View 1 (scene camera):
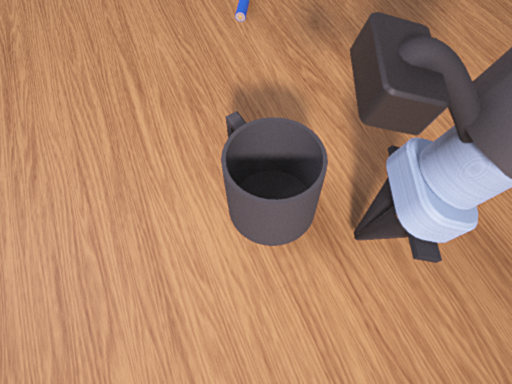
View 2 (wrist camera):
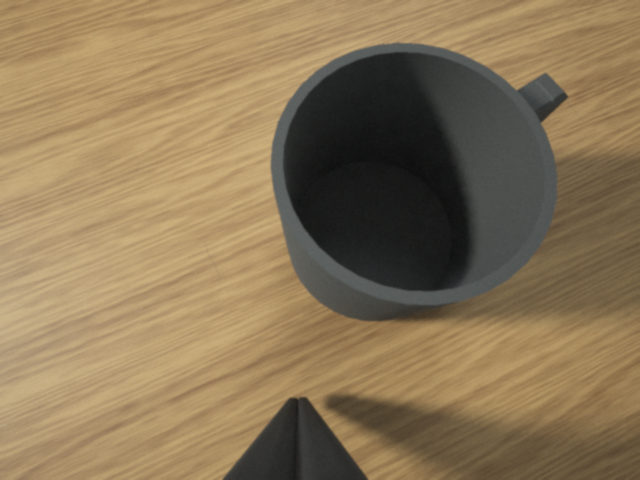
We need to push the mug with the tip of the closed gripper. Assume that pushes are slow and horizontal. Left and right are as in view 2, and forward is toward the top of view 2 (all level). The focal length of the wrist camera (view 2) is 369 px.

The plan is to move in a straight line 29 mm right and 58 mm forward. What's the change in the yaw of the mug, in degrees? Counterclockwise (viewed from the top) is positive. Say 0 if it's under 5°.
0

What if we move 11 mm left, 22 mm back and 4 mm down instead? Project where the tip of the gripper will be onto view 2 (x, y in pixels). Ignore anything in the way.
(270, 460)

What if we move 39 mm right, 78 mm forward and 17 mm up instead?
(392, 206)

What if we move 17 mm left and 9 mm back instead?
(253, 425)
